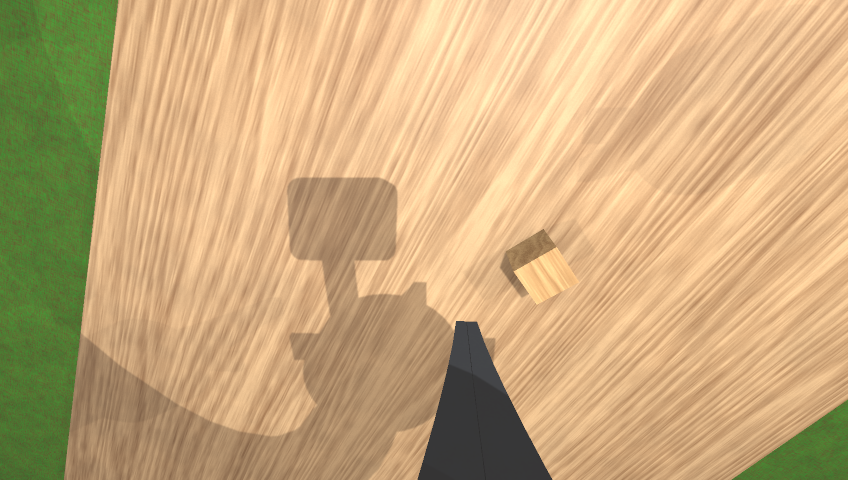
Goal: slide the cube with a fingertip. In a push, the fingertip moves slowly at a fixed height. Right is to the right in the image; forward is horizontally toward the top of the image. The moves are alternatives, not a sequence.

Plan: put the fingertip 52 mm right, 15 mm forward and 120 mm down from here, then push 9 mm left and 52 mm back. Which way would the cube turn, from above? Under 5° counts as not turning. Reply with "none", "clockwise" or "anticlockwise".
anticlockwise

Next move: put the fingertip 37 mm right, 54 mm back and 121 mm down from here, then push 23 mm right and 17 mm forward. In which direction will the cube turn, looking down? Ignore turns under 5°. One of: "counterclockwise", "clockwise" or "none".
counterclockwise

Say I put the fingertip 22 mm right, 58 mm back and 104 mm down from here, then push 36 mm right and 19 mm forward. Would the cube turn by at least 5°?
Yes

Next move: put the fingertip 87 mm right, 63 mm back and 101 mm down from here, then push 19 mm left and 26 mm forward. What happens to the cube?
It slides along with almost no turn.

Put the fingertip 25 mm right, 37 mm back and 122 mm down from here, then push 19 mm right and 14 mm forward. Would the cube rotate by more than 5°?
Yes

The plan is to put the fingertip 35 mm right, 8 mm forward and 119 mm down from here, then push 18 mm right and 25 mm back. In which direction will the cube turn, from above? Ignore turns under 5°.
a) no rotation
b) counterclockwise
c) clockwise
a
